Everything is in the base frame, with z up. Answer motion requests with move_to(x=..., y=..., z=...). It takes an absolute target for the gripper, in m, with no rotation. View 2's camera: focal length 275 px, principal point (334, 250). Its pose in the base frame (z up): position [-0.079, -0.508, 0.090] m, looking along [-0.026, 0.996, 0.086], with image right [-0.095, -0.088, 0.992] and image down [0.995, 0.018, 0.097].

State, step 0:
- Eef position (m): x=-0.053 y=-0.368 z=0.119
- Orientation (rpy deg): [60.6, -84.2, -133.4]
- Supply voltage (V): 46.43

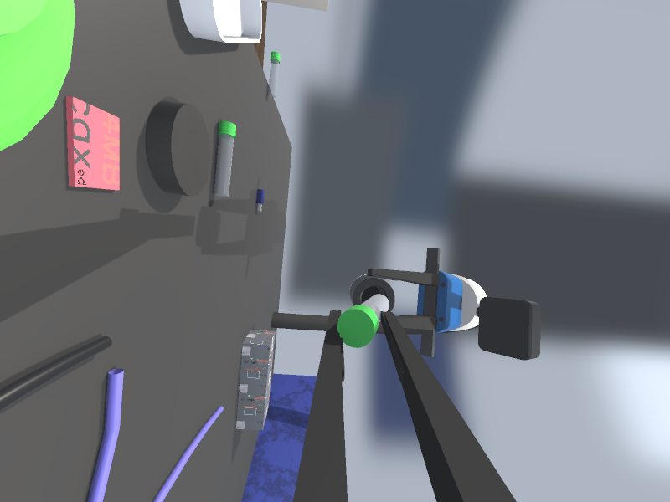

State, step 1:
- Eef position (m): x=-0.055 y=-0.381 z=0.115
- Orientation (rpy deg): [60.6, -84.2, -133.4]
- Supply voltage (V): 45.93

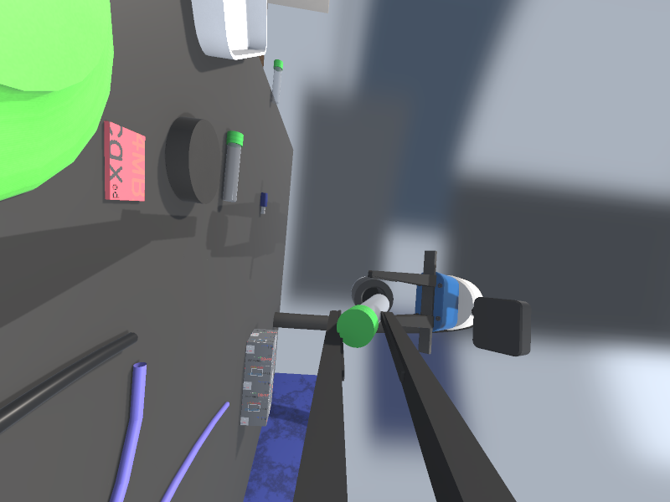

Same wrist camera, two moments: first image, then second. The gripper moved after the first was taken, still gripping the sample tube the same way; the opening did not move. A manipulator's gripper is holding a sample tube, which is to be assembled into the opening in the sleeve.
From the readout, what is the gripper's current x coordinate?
-0.055 m
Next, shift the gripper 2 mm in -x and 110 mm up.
move_to(x=-0.057, y=-0.381, z=0.225)
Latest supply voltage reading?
45.93 V
